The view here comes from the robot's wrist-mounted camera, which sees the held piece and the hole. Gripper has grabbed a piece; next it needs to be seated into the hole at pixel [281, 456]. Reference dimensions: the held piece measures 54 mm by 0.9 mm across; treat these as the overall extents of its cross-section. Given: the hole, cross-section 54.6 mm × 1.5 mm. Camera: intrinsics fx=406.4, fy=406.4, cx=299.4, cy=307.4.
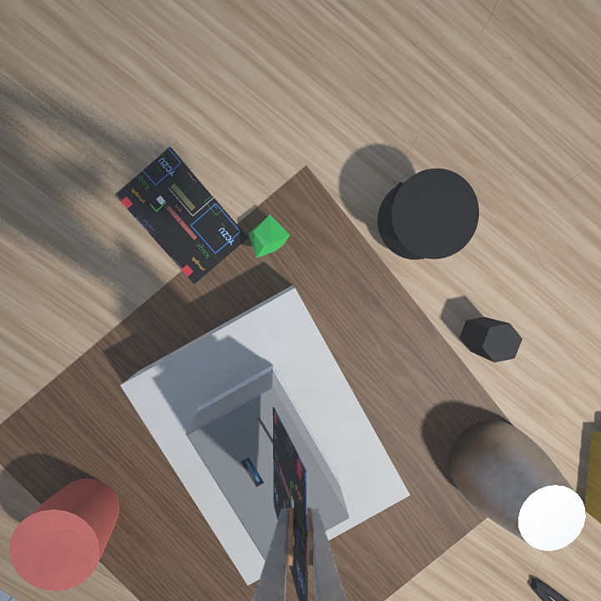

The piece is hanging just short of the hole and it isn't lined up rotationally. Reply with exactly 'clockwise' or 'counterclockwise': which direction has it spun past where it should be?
clockwise
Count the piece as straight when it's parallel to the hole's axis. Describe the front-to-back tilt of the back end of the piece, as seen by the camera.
Leaning toward the camera
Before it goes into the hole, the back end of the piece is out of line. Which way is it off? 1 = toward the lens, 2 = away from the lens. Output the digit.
1
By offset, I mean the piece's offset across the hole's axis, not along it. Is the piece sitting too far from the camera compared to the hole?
No
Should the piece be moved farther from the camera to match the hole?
Yes
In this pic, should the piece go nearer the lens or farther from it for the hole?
Farther
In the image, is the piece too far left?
Yes
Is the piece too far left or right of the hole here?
left
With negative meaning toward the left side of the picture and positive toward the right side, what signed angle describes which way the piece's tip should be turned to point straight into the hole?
+8°
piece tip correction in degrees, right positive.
8
